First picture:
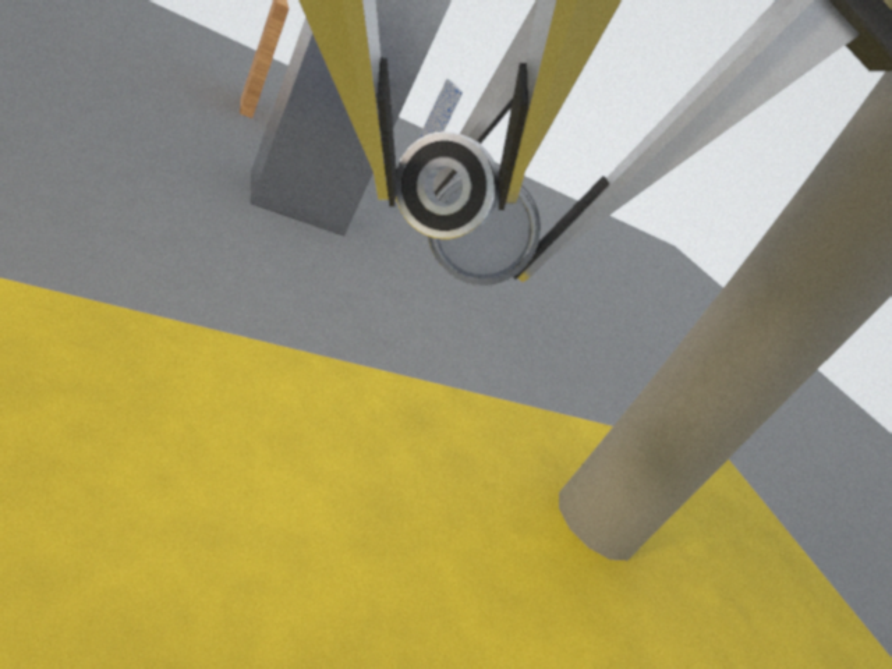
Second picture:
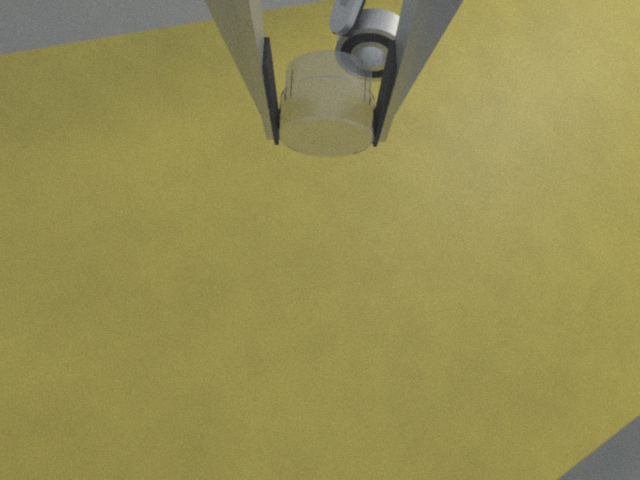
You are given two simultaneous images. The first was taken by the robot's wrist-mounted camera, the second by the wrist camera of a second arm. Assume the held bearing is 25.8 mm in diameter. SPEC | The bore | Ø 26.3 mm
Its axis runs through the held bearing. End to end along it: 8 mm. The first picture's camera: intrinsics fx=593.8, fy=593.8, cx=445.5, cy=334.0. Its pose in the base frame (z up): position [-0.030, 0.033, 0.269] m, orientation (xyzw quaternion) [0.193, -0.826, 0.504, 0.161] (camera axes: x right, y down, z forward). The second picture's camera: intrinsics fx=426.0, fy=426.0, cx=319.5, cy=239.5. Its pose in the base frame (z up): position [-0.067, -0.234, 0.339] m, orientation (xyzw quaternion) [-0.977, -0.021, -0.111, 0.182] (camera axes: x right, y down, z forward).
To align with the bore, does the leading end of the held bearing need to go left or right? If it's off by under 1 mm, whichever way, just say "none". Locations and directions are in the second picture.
left
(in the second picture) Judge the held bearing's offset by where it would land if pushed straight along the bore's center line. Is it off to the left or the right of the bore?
right
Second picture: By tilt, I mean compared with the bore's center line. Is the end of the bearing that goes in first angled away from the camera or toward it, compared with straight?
toward
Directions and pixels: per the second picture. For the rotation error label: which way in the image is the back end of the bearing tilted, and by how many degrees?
Right, 8°
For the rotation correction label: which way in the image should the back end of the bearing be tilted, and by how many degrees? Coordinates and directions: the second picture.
Left, 8°
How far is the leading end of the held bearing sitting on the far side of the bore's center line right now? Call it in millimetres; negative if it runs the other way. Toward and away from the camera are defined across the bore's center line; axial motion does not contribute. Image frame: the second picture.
-2.6
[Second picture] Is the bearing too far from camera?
No
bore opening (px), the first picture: (483, 231)
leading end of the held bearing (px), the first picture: (451, 186)
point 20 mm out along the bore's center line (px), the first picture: (483, 238)
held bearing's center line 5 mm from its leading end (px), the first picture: (446, 186)
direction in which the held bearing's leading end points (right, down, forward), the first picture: [0.24, -0.24, 0.94]
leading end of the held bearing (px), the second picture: (371, 56)
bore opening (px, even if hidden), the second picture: (328, 75)
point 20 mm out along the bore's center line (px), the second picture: (331, 24)
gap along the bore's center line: 5.9 mm
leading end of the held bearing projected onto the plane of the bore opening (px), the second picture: (370, 72)
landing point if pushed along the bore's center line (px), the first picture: (452, 186)
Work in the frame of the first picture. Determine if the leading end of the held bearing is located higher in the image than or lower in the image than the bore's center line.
higher
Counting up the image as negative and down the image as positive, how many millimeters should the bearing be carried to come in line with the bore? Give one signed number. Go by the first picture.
+12.1 mm
